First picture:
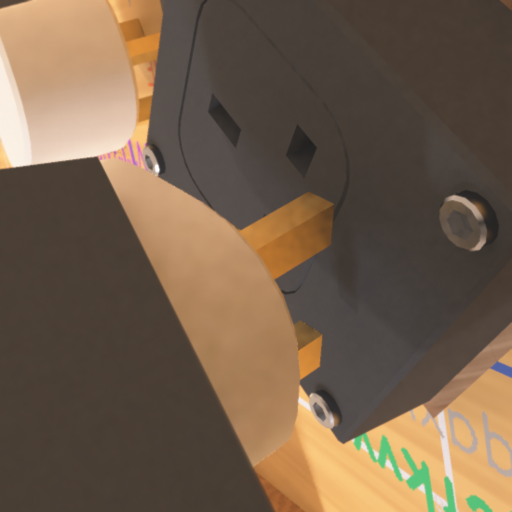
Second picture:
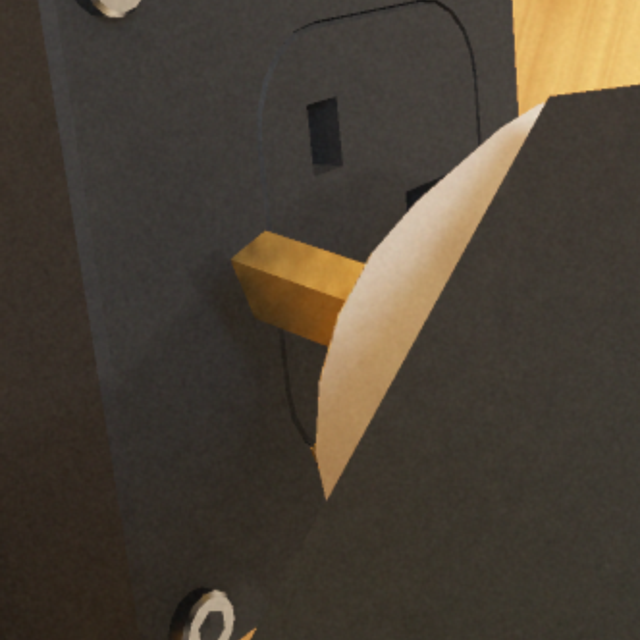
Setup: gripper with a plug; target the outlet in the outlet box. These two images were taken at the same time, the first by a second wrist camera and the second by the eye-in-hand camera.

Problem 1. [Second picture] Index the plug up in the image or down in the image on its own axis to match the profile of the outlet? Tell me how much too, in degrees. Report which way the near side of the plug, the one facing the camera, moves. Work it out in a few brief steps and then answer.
Across its leading end, its midline runs from (279, 384) to (445, 232)
Matched to the outlet, that would run from (271, 342) to (449, 271)
So it's rolled about 22° down in the image
Final answer: up, 22°
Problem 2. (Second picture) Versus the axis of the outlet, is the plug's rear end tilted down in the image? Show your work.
Leading end at (367, 304)
10 mm back along its center line: (450, 334)
If it were straight, that would be at (460, 316)
The difference has a component of 18.1 px down in the image
At about 11.35 px/mm, that's 18.1 / 11.35 = 1.6 mm
Its rear end leans asin(1.6 / 10) = 9° that way, so its leading end points up in the image
Final answer: yes
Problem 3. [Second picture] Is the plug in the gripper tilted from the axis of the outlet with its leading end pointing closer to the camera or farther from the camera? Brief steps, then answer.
Leading end at (367, 304)
10 mm back along its center line: (450, 334)
If it were straight, that would be at (460, 316)
The difference has a component of 6.6 px closer to the camera
At about 5.87 px/mm, that's 6.6 / 5.87 = 1.1 mm
Its rear end leans asin(1.1 / 10) = 6° that way, so its leading end points farther from the camera
Final answer: farther
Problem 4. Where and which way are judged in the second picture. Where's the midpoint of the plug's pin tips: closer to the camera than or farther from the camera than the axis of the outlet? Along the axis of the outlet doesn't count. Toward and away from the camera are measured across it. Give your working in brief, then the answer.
The second picture: leading end at (367, 304), outlet at (390, 220)
The first picture: leading end at (264, 252), outlet at (249, 153)
Let g be the gap along the axis, d the offset away from the second picture's camera, and s the offset downward in the second picture
s ≈ 8.4 mm
In the second picture it looks -1.4 mm out along the axis: 0.83 g + 0.56 d - 0.02 s = -1.4
In the first picture it looks 14.0 mm across the axis (down is positive): -0.98 d - 0.18 s = 14.0
Solving: g = 9.2 mm, d = -15.8 mm
Final answer: closer
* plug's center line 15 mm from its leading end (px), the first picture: (185, 299)
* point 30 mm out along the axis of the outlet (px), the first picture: (79, 222)
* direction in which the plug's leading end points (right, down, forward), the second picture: [-0.83, -0.24, 0.51]
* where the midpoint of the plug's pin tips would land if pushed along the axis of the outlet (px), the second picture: (286, 294)
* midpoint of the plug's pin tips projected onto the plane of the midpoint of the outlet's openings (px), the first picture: (318, 228)
